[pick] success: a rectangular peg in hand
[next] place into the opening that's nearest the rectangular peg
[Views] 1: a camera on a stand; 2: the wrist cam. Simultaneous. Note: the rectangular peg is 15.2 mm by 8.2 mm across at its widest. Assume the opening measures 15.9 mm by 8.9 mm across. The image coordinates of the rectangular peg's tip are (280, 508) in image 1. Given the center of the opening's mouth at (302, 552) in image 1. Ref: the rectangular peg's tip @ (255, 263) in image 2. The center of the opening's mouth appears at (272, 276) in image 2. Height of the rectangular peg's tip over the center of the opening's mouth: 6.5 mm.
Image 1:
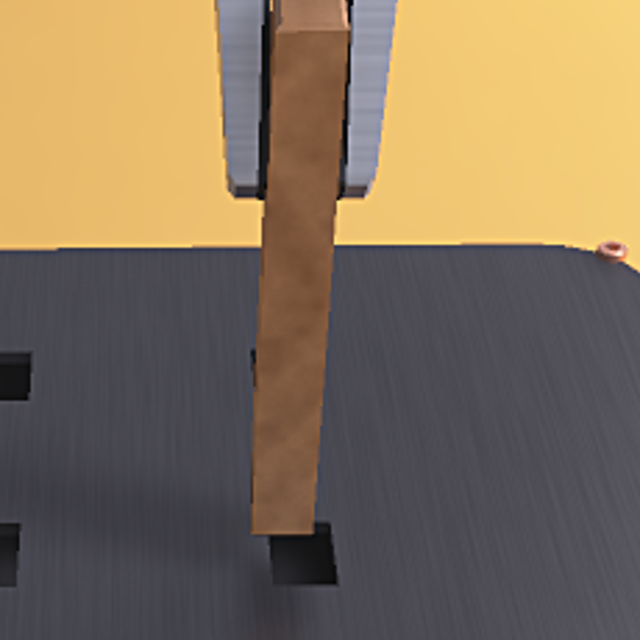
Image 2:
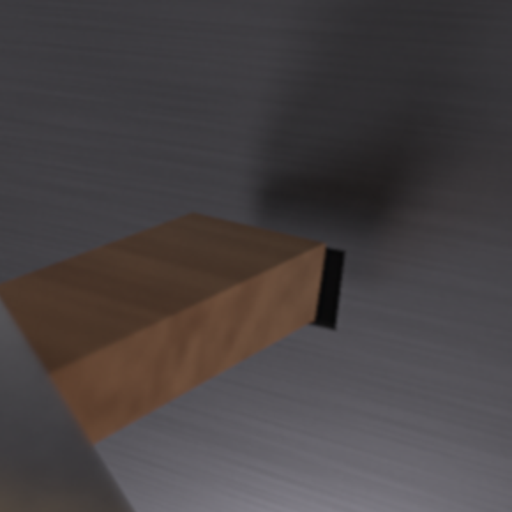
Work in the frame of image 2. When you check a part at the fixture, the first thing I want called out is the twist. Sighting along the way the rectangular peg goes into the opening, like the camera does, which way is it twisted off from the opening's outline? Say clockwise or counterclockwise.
clockwise
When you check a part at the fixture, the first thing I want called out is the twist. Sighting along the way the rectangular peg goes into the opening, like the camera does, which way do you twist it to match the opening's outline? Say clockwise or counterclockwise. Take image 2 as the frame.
counterclockwise
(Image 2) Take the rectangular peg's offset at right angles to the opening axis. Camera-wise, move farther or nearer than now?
Farther
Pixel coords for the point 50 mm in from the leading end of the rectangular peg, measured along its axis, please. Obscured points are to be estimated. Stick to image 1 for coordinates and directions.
(301, 151)
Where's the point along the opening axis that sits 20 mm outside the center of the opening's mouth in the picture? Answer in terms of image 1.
(310, 425)
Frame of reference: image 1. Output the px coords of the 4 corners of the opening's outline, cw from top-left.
(266, 521), (330, 521), (338, 585), (272, 585)
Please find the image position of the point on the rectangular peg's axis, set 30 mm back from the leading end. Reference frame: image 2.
(88, 340)
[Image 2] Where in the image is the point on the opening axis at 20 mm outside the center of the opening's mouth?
(175, 323)
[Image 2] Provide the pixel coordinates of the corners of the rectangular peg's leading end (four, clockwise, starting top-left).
(201, 218), (321, 246), (311, 310), (194, 278)
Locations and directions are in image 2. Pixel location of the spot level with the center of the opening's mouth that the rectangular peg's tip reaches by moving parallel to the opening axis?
(284, 249)
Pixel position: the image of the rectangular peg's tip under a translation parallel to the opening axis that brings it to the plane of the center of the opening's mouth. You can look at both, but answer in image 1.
(278, 548)
